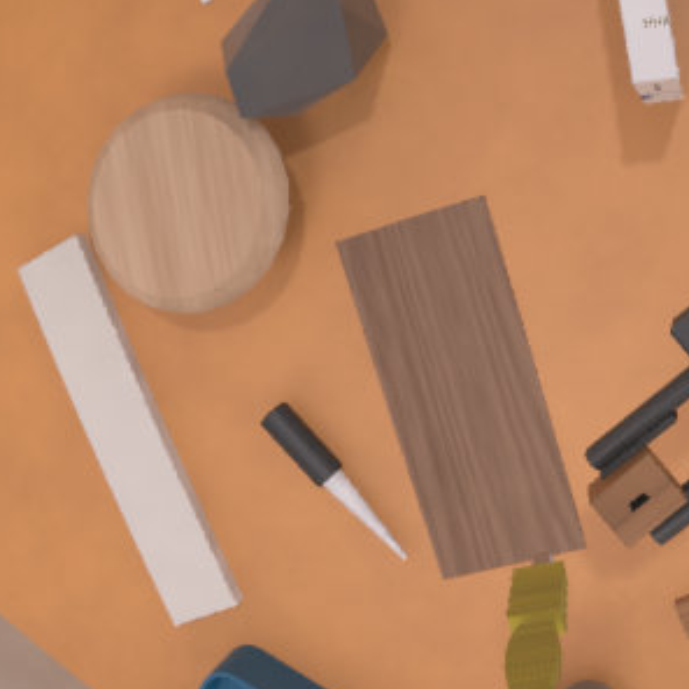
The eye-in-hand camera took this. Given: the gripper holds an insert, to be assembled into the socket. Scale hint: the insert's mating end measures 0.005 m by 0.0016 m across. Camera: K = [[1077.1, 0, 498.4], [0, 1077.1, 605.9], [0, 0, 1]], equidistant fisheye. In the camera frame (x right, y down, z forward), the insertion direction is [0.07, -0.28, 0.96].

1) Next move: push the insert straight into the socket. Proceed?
No. Swing the insert's rear end 7.9 deg up in the image, pivoting on its leading end. Turn it 29.4 deg counterclockwise, as seen from its rear end. Move the insert 23.1 mm right and 13.1 mm up in the image. Then slide it straight in.
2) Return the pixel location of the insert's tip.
(542, 554)
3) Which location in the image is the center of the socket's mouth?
(638, 501)
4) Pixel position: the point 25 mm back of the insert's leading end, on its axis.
(538, 596)
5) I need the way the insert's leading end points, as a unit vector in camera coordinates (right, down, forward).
[0.07, -0.41, 0.91]
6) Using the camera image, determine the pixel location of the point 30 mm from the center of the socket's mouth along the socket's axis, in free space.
(646, 528)
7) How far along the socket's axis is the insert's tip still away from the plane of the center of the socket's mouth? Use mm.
Unclear from nearly end-on: roughly 0 to 15 mm. A look from the side would help.
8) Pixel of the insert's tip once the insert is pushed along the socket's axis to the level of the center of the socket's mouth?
(542, 552)
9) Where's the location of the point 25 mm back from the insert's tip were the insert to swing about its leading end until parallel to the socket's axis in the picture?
(538, 581)
